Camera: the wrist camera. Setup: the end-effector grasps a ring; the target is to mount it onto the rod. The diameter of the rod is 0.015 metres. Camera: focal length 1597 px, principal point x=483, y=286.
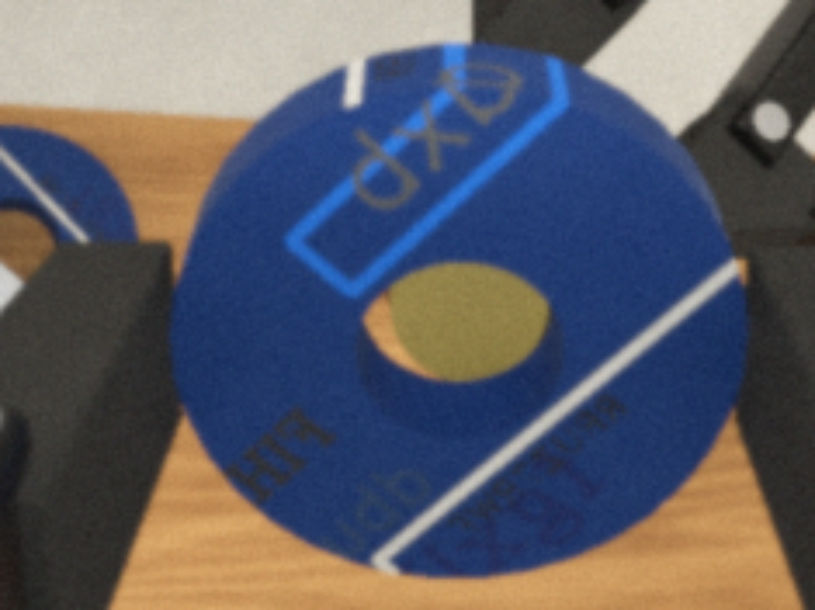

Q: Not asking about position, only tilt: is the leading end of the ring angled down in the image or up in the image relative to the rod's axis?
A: Up
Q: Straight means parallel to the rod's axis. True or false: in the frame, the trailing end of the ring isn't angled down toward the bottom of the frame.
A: False
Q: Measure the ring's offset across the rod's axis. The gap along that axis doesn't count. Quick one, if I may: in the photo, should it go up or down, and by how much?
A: Down, 1.6 mm
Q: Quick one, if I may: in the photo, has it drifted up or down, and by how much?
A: Up, 1.6 mm
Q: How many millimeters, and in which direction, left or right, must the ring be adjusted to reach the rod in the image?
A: 0.9 mm, right
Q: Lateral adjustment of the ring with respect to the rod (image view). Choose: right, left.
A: Right
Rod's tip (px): x=468, y=304
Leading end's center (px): x=458, y=298
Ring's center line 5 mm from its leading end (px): x=459, y=327
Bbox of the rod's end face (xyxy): [390, 226, 547, 382]
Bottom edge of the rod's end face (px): x=468, y=382
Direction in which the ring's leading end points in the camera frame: [-0.03, -0.49, 0.87]
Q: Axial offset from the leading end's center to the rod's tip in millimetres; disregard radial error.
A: Can't tell exactly when looking along the axis: about 4 to 20 mm. A side view would help.
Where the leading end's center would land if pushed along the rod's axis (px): x=459, y=287
